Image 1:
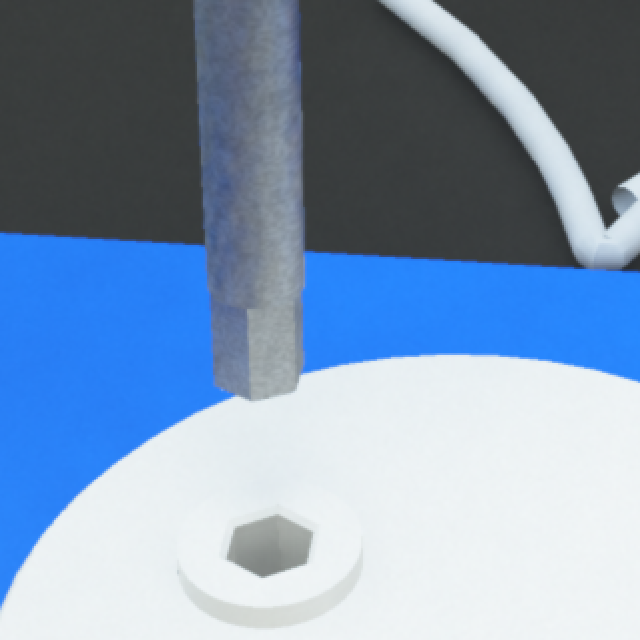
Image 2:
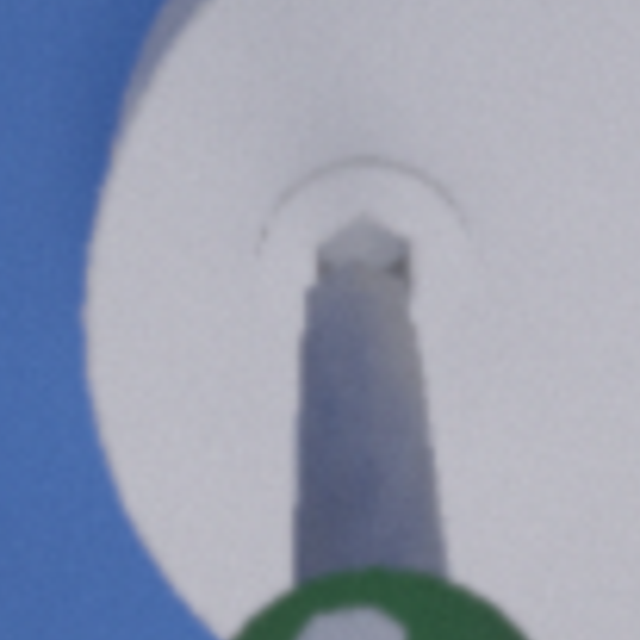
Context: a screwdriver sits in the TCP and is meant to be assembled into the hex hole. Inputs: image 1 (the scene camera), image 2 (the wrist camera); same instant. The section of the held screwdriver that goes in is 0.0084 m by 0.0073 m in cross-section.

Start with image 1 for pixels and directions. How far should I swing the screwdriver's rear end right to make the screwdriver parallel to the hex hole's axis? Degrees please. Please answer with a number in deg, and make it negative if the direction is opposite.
-1
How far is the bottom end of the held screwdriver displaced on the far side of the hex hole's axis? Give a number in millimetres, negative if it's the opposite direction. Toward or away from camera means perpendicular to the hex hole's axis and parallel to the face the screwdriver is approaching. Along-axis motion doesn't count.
3.2
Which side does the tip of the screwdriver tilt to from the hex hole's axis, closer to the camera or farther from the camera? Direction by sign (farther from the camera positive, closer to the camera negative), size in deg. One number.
-6
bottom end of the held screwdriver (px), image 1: [259, 379]
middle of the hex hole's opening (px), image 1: [270, 541]
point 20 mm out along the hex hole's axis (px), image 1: [260, 374]
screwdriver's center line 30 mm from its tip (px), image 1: [249, 76]
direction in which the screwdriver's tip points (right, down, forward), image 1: [-0.06, 0.86, 0.50]
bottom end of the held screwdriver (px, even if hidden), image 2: [357, 311]
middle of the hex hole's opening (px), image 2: [365, 271]
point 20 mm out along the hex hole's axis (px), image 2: [371, 367]
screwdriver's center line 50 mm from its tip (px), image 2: [369, 556]
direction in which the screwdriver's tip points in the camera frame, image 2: [0.05, -0.42, 0.91]
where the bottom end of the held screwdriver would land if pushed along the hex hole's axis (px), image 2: [353, 235]
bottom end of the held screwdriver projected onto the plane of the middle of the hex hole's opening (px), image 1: [267, 518]
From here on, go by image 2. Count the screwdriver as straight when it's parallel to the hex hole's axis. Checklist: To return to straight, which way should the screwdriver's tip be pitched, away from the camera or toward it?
The tip should be pitched 6° toward the camera.
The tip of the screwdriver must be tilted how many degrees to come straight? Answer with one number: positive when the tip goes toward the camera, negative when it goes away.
+6°
